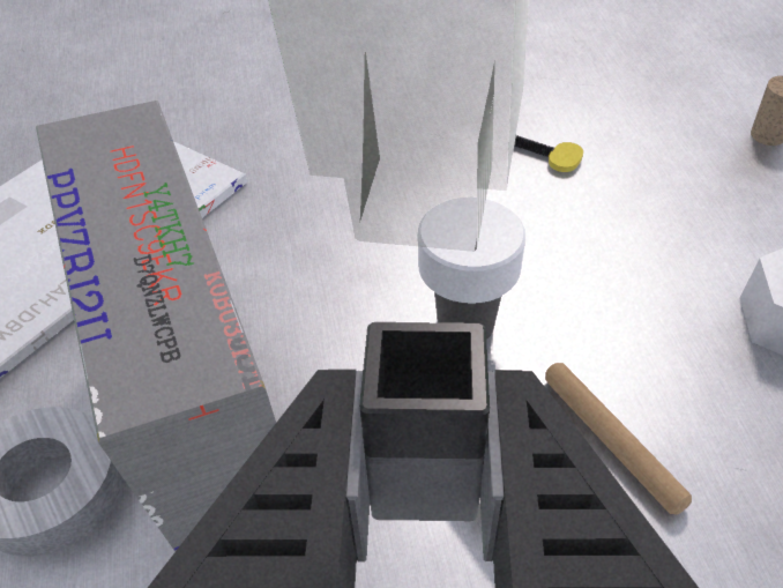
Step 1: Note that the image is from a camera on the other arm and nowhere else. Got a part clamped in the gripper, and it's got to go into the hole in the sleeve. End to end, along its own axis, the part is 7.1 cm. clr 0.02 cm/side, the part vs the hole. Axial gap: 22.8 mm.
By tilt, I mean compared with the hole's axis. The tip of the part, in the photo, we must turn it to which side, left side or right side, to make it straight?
left

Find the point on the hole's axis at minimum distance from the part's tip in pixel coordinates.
[426, 187]

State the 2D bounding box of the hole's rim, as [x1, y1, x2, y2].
[376, 330, 473, 399]

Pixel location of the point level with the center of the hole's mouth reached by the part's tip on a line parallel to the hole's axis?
[425, 382]

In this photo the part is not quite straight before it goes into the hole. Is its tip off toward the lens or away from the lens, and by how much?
Away from the lens, 7°

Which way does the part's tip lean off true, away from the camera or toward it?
Away

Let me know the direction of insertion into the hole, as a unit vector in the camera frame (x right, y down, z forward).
[-0.02, 0.63, 0.78]

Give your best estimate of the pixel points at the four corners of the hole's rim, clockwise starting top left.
[382, 330], [470, 331], [473, 399], [376, 398]

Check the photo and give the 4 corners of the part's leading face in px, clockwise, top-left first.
[382, 165], [488, 173], [474, 251], [359, 241]

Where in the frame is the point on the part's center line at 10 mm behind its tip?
[418, 101]

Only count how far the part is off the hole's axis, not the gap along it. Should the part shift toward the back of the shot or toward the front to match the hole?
Toward the back

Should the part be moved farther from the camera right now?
Yes

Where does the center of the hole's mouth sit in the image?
[425, 363]

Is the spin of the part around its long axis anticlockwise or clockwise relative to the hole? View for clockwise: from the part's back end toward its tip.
Clockwise

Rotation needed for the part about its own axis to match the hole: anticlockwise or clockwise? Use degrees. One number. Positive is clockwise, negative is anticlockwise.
-9

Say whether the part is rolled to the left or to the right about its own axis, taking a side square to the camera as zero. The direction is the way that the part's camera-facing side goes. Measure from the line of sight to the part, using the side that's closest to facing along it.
Left

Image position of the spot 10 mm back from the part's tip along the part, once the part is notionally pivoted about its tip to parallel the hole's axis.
[426, 92]

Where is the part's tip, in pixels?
[426, 206]
